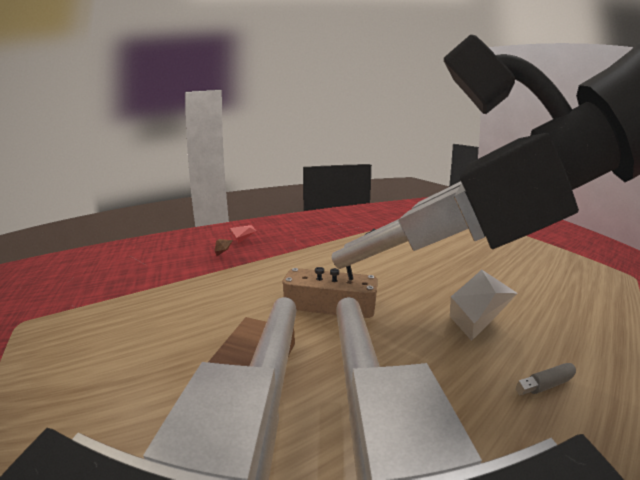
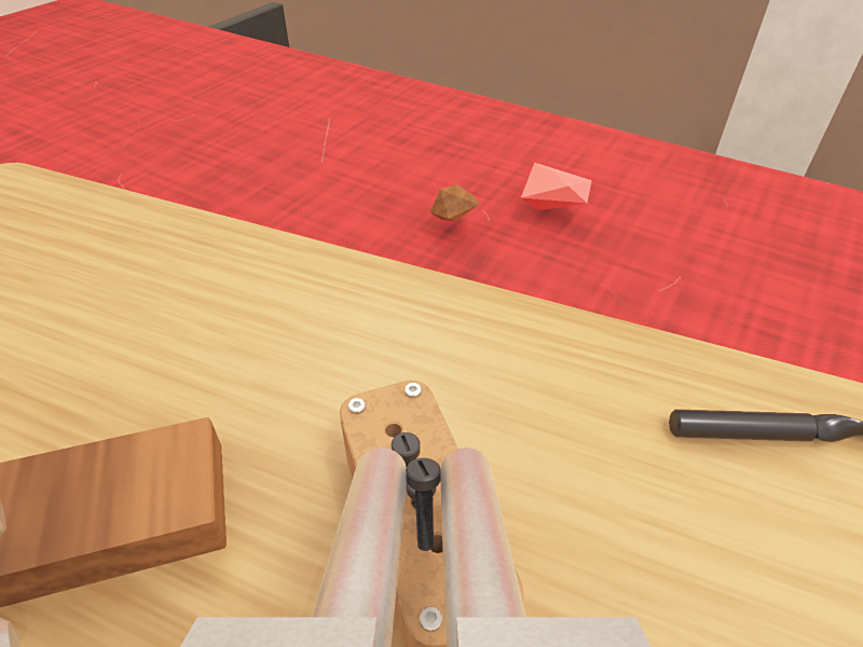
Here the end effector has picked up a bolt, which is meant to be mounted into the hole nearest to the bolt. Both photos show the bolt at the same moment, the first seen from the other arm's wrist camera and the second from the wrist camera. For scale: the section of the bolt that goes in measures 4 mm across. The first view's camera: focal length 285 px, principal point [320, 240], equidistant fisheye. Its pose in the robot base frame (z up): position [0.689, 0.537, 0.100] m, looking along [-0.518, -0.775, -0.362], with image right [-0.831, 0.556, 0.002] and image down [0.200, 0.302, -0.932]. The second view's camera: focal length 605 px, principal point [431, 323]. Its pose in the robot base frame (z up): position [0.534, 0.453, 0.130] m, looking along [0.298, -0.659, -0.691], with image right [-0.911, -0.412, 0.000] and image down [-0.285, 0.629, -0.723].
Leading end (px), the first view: [351, 279]
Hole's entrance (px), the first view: [349, 281]
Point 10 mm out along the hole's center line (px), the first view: [350, 270]
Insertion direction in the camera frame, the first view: [0.00, 0.93, 0.36]
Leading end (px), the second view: [425, 544]
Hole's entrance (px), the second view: [437, 542]
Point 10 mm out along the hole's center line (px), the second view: [438, 522]
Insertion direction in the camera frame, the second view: [0.00, 0.72, 0.69]
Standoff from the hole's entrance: 4 mm
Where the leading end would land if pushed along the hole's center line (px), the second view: [425, 553]
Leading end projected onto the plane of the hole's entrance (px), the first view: [351, 284]

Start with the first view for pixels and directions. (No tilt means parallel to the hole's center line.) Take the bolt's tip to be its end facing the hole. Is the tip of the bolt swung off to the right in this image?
Yes.

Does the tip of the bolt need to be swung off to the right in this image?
No.

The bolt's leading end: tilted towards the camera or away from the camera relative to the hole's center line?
Towards

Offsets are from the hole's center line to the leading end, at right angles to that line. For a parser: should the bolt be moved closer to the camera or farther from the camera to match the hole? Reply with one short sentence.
It should be moved farther from the camera.
